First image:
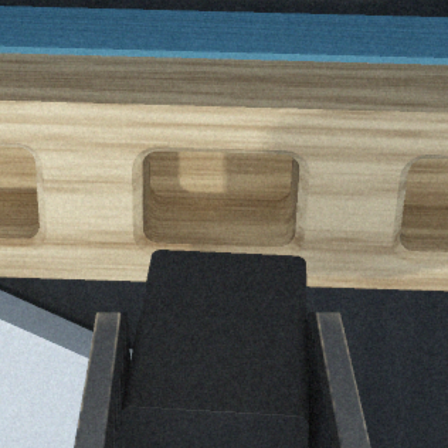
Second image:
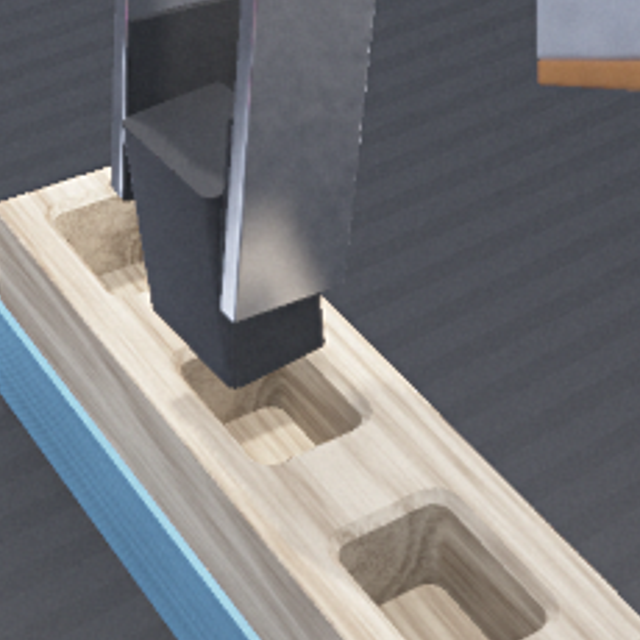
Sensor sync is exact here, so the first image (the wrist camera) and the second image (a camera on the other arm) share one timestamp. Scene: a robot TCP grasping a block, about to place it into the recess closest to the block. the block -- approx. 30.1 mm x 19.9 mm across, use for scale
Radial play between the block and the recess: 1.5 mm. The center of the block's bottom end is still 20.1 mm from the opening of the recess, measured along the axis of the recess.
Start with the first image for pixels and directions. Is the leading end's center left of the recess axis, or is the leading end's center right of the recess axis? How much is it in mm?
2.0 mm right
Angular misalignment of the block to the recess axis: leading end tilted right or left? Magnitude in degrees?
3° right
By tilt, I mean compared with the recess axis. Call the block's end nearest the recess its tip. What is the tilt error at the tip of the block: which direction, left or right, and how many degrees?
Right, 3°
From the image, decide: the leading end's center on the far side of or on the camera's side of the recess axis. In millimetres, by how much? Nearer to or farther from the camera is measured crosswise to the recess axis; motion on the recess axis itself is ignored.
8.1 mm to the far side
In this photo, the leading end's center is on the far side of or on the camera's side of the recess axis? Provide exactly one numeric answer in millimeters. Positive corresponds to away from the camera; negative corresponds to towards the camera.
8.1
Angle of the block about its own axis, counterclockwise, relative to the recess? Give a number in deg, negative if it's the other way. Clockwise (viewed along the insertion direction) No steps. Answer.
1
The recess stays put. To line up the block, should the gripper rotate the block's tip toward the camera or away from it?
Rotate the tip 5° away from the camera.
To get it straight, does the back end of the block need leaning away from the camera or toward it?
Toward the camera
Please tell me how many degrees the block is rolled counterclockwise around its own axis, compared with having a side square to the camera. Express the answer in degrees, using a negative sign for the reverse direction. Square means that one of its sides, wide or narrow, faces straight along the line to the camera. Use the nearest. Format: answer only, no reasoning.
3
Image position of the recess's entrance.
(219, 204)
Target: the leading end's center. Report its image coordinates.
(227, 292)
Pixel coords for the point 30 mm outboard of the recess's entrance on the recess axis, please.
(217, 288)
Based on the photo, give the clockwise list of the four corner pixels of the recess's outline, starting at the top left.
(141, 154), (301, 159), (294, 252), (142, 247)
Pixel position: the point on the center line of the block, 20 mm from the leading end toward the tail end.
(221, 364)
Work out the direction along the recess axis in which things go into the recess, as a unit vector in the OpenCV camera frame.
[0.03, -0.45, 0.89]
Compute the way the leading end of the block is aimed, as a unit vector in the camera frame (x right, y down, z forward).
[0.08, -0.52, 0.85]
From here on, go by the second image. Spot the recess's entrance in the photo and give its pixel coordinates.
(269, 386)
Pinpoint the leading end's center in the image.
(237, 324)
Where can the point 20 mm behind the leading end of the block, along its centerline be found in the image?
(225, 234)
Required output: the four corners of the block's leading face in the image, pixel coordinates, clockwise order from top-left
(147, 304), (241, 261), (329, 343), (232, 392)
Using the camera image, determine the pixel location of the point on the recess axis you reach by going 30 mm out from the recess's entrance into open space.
(270, 259)
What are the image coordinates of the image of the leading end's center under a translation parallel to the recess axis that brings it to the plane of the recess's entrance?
(237, 408)
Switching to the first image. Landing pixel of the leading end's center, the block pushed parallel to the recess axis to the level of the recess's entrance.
(228, 237)
